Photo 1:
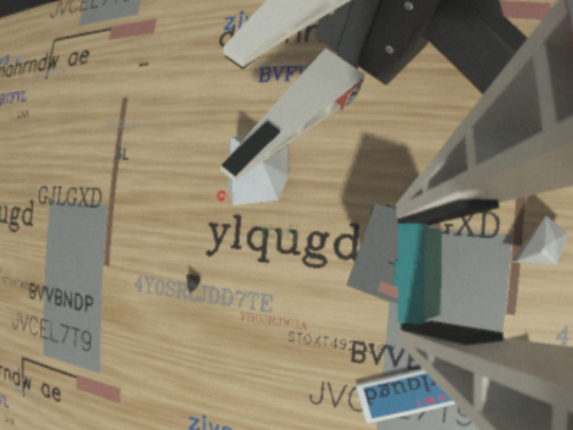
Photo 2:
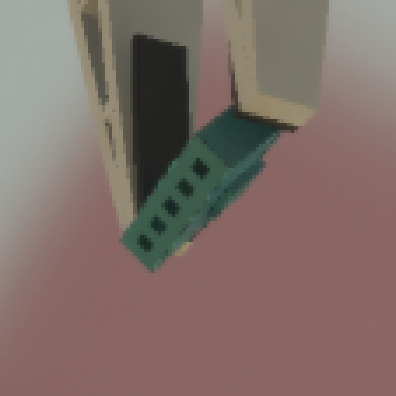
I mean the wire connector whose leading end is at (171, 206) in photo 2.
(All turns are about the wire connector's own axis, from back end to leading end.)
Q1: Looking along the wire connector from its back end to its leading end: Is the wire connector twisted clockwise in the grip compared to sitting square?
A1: yes
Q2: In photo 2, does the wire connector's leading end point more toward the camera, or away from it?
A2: toward
